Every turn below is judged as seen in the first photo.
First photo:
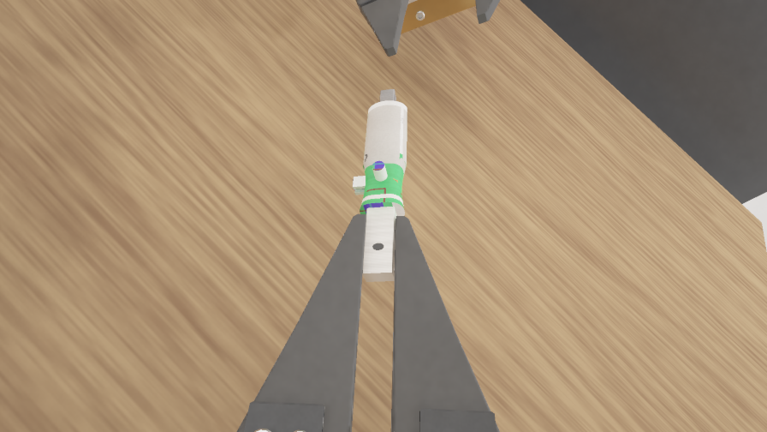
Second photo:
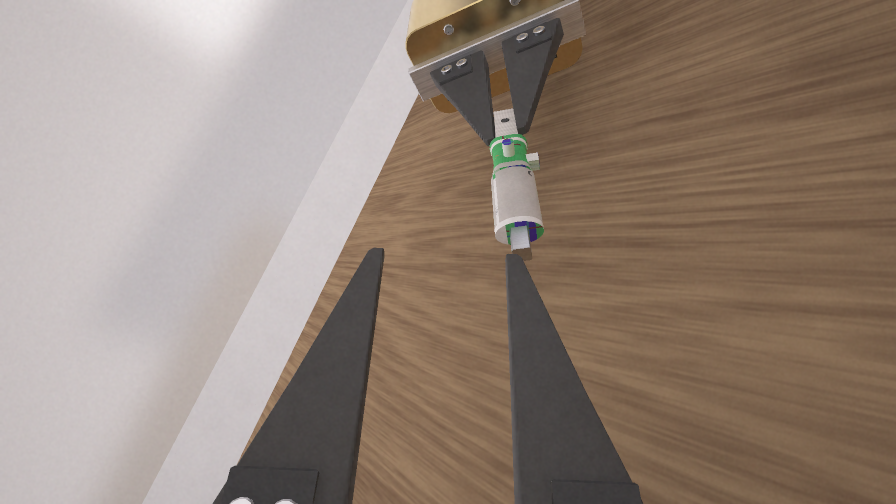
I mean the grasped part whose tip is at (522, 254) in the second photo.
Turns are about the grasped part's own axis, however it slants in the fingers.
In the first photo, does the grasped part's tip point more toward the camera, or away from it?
away
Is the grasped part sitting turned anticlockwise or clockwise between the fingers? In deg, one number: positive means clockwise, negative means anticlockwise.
-12
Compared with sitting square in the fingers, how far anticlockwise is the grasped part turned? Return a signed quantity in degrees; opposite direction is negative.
+12
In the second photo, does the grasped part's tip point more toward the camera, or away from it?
toward
